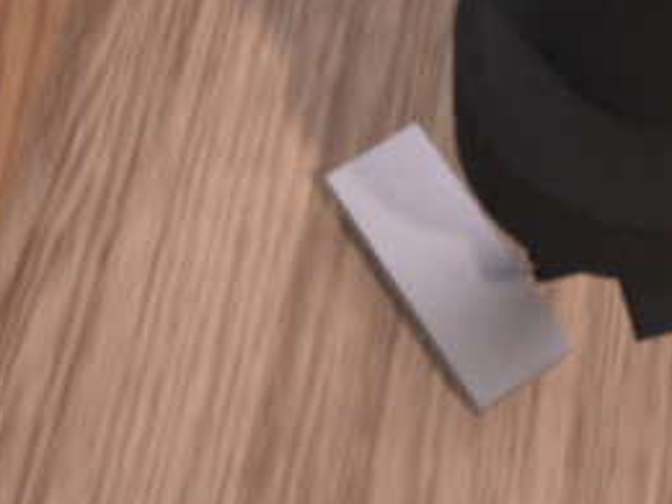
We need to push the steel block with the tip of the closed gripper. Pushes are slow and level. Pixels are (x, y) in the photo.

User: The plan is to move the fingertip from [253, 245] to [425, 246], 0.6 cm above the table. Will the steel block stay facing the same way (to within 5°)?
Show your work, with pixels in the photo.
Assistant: In the photo, it goes mostly right.
The center of mass is at [447, 272]. Projected to the push's height, it's at [447, 280].
The push's line passes above the center of mass.
Pushing right, above the center of mass, turns it clockwise.
Answer: No.
